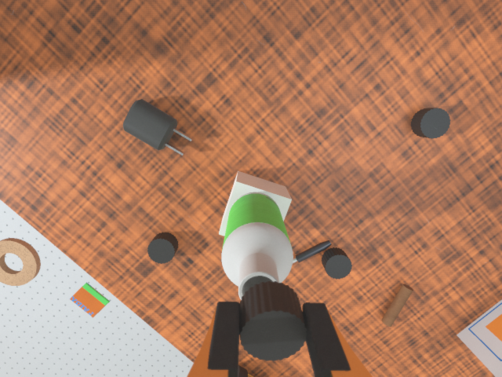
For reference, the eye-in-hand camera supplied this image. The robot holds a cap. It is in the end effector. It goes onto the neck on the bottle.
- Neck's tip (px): (259, 291)
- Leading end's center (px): (269, 305)
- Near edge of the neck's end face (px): (257, 272)
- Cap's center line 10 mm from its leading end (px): (272, 326)
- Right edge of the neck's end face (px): (280, 289)
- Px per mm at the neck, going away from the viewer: 2.2
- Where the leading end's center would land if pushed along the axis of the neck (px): (267, 285)
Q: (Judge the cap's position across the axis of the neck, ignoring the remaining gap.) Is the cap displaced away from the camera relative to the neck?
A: No
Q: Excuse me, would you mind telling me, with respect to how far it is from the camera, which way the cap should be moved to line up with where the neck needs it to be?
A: Farther from the camera
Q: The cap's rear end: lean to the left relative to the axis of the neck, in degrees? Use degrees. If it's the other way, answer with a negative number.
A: -1
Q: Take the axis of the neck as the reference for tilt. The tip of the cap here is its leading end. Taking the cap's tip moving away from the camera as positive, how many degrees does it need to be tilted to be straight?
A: 9°
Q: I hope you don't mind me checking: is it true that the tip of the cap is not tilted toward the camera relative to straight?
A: No
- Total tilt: 9°
